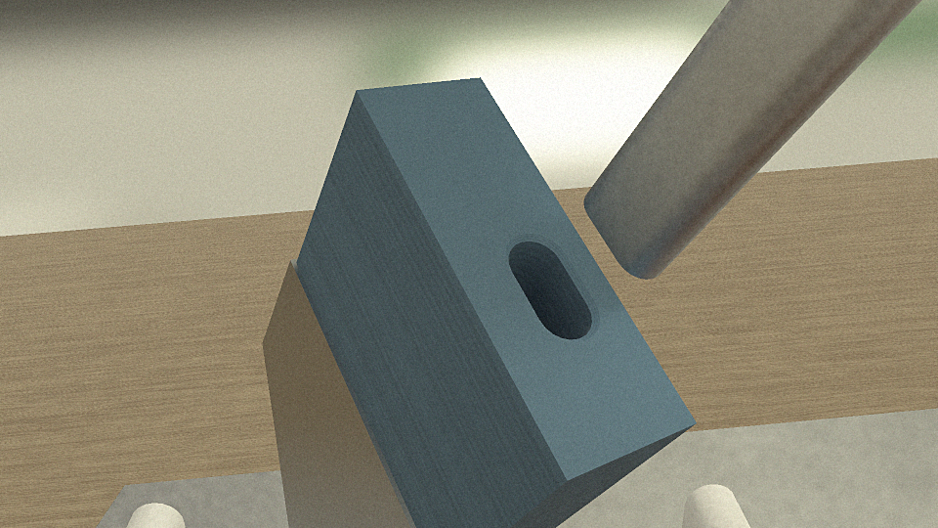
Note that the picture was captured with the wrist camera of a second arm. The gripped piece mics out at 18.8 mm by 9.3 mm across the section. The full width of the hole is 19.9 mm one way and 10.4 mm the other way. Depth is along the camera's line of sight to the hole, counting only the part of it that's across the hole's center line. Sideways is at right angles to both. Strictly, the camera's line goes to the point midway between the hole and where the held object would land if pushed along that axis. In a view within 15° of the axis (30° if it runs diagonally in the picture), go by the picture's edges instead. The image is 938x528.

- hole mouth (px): x=552, y=285
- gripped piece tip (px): x=623, y=232
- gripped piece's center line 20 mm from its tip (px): x=688, y=154
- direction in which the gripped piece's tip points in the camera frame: [-0.35, 0.55, 0.76]
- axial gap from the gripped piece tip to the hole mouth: 9.7 mm
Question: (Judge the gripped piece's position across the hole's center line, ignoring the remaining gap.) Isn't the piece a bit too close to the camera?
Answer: No
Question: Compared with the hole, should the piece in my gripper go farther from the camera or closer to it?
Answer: It should go closer to the camera.
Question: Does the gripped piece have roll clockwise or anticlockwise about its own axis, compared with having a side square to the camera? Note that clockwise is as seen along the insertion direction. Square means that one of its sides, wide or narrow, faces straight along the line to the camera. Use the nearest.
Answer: clockwise
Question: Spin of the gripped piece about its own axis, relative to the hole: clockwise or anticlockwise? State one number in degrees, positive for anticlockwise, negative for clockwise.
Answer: 0
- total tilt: 0°
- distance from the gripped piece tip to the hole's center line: 11.1 mm
